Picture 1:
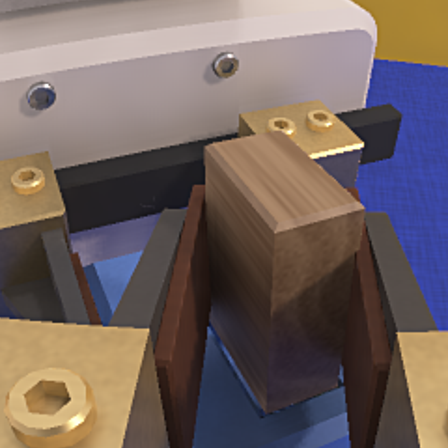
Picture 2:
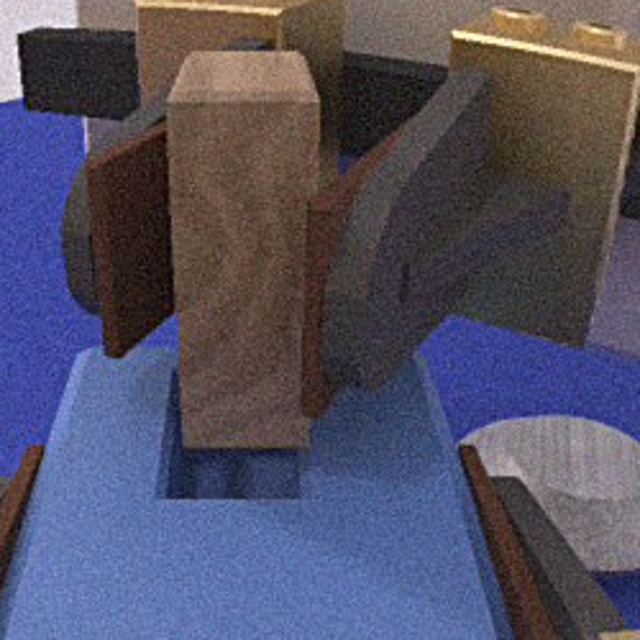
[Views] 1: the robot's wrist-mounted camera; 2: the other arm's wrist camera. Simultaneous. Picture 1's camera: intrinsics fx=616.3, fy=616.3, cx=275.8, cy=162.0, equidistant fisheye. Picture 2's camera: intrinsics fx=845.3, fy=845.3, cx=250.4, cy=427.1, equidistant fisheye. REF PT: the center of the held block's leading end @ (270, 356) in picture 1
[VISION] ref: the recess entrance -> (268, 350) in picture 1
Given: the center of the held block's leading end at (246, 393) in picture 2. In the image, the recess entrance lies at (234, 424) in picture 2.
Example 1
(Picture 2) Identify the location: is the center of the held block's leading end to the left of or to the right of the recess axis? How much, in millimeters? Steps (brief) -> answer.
Tip at (246, 393), recess at (234, 424)
Gap along the axis ≈ 1.6 mm
Pushed straight in, it lands at (246, 409)
Its miss has a component of 11.7 px to the right
Scale that way ≈ 12.16 px/mm
Offset = 11.7 / 12.16 = 1.0 mm
Final answer: 1.0 mm right
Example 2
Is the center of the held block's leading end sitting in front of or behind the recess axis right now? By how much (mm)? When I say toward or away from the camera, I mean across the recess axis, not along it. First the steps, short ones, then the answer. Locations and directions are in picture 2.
Picture 2: tip at (246, 393), recess at (234, 424)
Picture 1: tip at (270, 356), recess at (268, 350)
Let g be the gap along the axis, d the offset away from picture 2's camera, and s the offset to the right in picture 2
s ≈ 1.0 mm
In picture 2 it looks 2.6 mm out along the axis: 0.82 g + 0.57 d = 2.6
In picture 1 it looks -0.7 mm out along the axis: 0.68 g - 0.64 d - 0.35 s = -0.7
Solving: g = 1.6 mm, d = 2.3 mm
Final answer: 2.3 mm behind
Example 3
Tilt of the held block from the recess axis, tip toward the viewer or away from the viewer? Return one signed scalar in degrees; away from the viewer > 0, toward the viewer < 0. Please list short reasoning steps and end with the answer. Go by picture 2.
If it were straight, the held block would be seen about 57° from end-on
It's seen about 58° from end-on
Its tail end leans 58 - 57 = 1° away from the viewer, so its tip points toward the viewer
Final answer: -1
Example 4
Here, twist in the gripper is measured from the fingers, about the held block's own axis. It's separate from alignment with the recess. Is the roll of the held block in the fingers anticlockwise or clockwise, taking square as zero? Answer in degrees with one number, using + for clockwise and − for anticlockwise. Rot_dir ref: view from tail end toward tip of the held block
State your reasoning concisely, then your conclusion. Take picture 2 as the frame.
Across its tip, its midline runs from (197, 393) to (295, 393)
Square in the fingers, that would run from (203, 381) to (291, 405)
So it's rolled about 27° anticlockwise
Final answer: -27
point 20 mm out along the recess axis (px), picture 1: (273, 223)
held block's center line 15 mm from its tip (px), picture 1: (274, 262)
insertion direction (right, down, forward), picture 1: [-0.03, 0.87, 0.50]
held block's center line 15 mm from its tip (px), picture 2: (245, 221)
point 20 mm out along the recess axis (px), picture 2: (232, 188)
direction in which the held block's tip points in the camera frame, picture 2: [0.00, 0.82, 0.57]
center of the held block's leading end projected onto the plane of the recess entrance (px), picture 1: (269, 364)
